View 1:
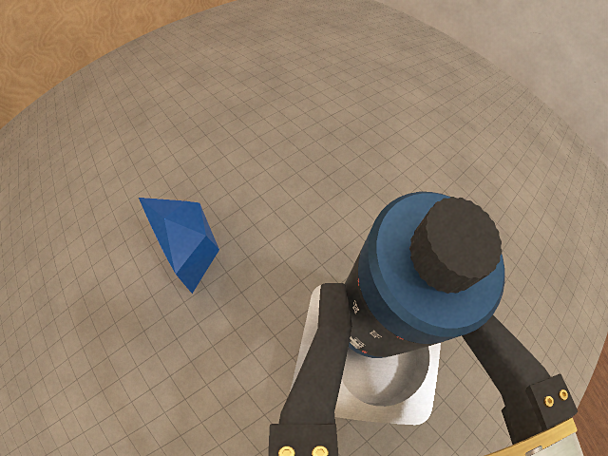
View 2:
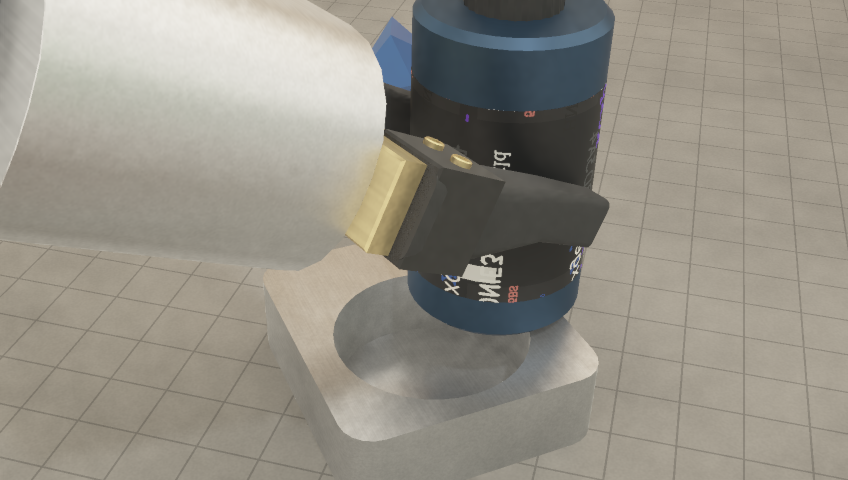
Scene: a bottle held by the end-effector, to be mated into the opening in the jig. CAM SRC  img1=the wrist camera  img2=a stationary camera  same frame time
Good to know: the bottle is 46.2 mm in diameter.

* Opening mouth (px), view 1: [385, 358]
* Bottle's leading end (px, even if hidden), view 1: [376, 315]
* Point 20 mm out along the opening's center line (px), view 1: [398, 356]
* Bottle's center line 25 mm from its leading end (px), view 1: [391, 303]
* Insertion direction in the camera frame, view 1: [-0.01, 0.45, 0.89]
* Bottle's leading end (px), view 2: [492, 286]
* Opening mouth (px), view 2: [431, 331]
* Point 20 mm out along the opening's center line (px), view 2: [433, 268]
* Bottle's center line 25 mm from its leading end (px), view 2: [498, 208]
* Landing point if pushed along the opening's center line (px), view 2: [491, 292]
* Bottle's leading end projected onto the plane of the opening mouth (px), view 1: [375, 315]
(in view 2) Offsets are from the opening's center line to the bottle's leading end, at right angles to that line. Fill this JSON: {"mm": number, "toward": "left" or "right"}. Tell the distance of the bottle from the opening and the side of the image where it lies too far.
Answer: {"mm": 15.3, "toward": "right"}
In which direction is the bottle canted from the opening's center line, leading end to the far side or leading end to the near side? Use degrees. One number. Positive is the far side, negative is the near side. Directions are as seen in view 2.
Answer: -0.7
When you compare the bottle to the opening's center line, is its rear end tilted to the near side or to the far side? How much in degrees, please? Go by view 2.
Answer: 0.7 degrees to the far side
